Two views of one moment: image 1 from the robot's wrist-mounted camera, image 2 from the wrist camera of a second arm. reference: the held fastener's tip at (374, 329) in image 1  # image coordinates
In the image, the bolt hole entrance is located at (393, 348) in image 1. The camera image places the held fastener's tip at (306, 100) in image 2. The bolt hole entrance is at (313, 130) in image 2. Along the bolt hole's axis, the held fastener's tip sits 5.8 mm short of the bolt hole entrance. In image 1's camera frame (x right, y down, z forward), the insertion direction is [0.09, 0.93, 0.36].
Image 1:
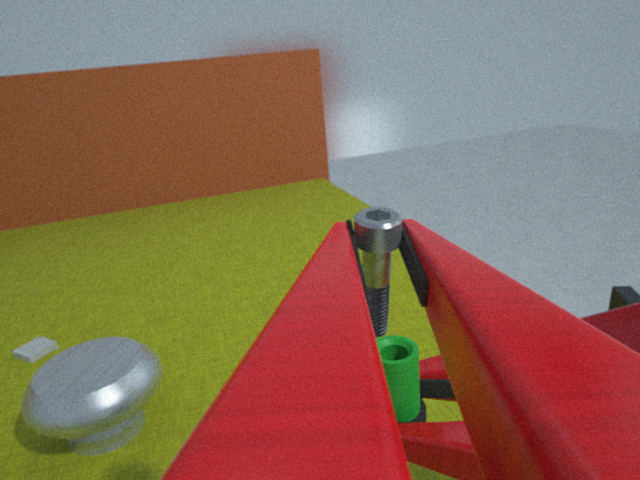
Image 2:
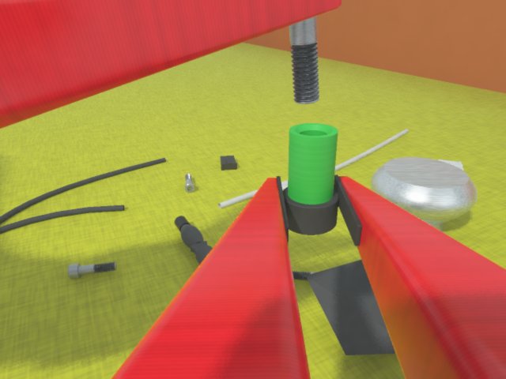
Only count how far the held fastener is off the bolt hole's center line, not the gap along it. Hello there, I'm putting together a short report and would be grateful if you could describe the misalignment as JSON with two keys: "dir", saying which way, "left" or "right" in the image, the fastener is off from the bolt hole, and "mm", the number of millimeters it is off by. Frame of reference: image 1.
{"dir": "left", "mm": 4.1}
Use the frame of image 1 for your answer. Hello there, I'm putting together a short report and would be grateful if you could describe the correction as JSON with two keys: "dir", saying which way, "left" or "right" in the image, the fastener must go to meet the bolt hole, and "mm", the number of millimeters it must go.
{"dir": "right", "mm": 4.1}
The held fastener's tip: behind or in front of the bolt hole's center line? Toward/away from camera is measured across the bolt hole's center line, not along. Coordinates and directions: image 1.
In front
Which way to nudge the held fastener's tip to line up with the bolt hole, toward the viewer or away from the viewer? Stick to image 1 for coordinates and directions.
Away
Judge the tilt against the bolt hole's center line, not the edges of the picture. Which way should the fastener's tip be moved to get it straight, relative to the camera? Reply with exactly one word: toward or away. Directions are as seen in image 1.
toward
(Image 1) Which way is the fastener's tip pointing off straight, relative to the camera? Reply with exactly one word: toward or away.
away
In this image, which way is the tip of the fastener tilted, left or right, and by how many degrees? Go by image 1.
Left, 4 degrees
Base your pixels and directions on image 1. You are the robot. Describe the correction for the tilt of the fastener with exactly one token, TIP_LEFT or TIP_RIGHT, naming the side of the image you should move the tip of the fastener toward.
TIP_RIGHT
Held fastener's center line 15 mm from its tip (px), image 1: (376, 271)
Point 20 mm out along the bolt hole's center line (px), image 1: (390, 268)
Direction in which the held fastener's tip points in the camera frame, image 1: [0.02, 0.88, 0.47]
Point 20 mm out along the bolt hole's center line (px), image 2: (318, 35)
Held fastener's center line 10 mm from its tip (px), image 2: (304, 55)
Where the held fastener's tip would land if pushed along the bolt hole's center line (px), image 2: (305, 124)
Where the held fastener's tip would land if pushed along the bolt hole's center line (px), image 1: (375, 352)
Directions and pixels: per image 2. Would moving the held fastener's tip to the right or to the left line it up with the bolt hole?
Right
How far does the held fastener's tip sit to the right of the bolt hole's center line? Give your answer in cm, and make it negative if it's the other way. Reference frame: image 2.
-0.18
